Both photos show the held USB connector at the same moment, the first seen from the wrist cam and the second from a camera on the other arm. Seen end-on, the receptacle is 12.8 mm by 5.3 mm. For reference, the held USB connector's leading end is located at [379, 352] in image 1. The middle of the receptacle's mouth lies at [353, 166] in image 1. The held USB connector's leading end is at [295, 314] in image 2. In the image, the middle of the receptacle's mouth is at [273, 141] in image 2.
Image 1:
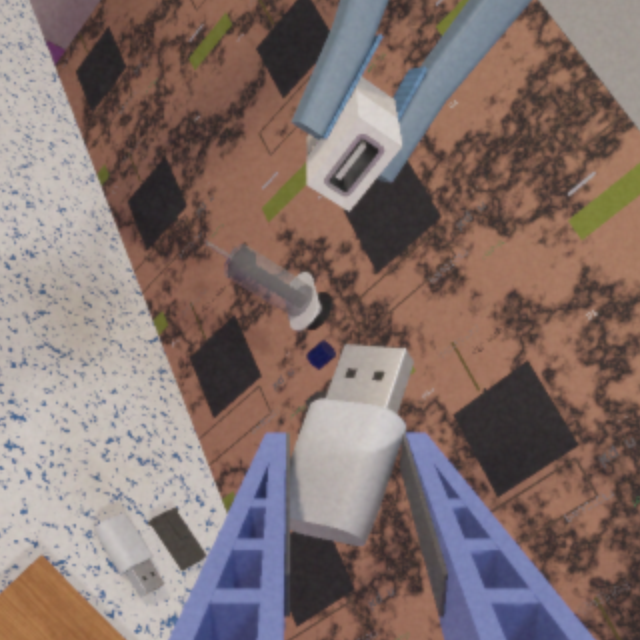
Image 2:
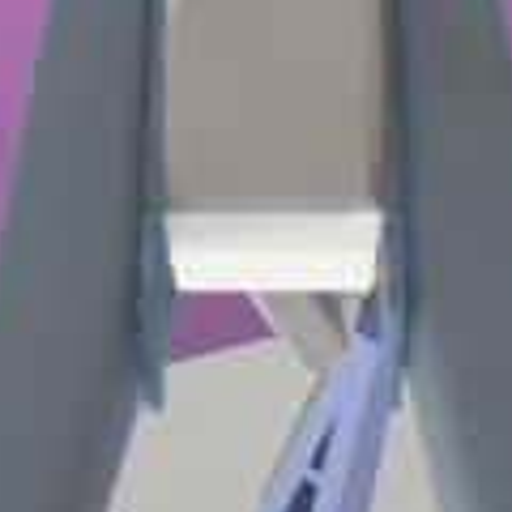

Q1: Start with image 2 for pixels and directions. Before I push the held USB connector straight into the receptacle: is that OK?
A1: Not yet. Tilt the held USB connector's rear end 2.2° to the right and 31.2° toward the bottom of the picture, pivoting on its tip. Turn it 32.3° anticlockwise, as seen from its rear end. Shift the held USB connector 2.0 mm to the left. Then slide it straight in.
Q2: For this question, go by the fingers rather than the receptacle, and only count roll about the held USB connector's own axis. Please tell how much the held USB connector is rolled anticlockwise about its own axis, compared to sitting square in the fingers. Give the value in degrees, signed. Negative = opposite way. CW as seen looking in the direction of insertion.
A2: 28.2
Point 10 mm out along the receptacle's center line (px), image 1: [355, 189]
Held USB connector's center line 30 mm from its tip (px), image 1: [324, 511]
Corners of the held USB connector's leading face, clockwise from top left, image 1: [344, 343], [406, 347], [415, 361], [354, 356]
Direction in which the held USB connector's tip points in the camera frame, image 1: [0.33, -0.90, 0.29]
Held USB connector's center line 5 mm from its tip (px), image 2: [292, 294]
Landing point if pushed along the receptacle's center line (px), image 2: [303, 145]
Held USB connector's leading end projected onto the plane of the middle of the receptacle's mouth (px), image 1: [361, 169]
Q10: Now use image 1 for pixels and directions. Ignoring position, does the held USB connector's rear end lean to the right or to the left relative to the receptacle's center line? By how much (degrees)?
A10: Left, 22.0°
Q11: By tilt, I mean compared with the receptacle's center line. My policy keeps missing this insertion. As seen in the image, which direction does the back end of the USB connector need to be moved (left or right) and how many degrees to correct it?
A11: Right, 22.0 degrees
